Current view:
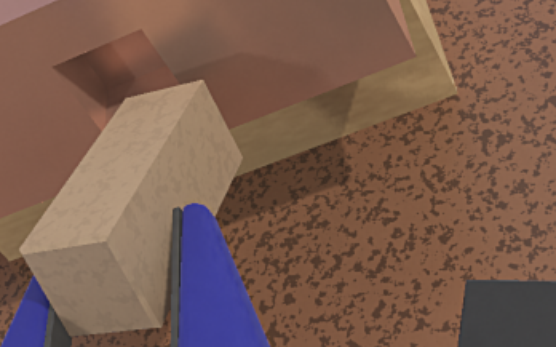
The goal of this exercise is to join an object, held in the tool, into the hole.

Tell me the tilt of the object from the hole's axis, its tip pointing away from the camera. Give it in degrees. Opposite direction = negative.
5
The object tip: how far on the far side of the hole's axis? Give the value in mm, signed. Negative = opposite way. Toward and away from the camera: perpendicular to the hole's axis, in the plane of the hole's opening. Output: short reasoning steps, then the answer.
Tip at [184, 125], hole at [121, 83]
Gap along the axis ≈ 7.4 mm
Pushed straight in, it lands at [185, 90]
Its miss has a component of 5.0 px away from the camera
Scale that way ≈ 5.12 px/mm
Offset = 5.0 / 5.12 = 1.0 mm
So: 1.0
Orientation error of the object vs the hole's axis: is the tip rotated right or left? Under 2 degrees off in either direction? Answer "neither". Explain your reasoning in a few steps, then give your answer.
Tip at [184, 125]
30 mm back along its center line: [95, 277]
If it were straight, that would be at [184, 309]
The difference has a component of 90.2 px left
At about 8.6 px/mm, that's 90.2 / 8.6 = 10.5 mm
Its rear end leans asin(10.5 / 30) = 20° that way, so its tip points right
So: Right
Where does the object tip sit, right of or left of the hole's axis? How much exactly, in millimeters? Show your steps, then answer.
Tip at [184, 125], hole at [121, 83]
Gap along the axis ≈ 7.4 mm
Pushed straight in, it lands at [185, 90]
Its miss has a component of 63.5 px right
Scale that way ≈ 6.73 px/mm
Offset = 63.5 / 6.73 = 9.4 mm
So: 9.4 mm right
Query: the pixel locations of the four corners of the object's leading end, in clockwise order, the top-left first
[131, 98], [202, 81], [239, 153], [168, 167]
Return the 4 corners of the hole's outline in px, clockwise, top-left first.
[51, 66], [141, 28], [190, 99], [103, 133]
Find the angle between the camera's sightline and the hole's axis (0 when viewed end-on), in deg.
42
